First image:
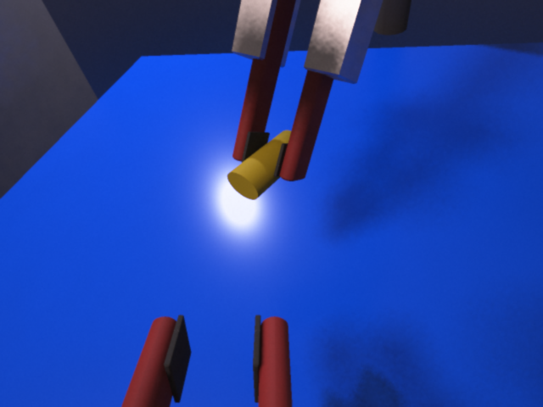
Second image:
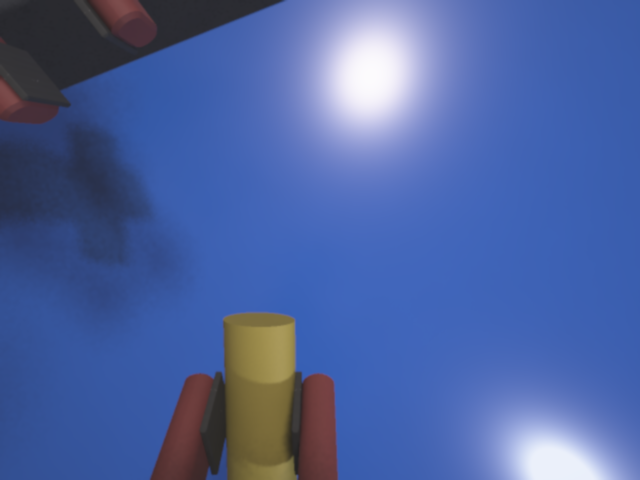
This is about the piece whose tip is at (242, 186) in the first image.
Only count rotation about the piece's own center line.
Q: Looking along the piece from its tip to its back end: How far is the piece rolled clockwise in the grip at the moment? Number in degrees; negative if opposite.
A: 15
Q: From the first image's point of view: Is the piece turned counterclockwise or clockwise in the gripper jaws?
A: Clockwise
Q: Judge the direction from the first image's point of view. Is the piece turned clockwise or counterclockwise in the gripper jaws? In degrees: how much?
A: Clockwise, 15 deg
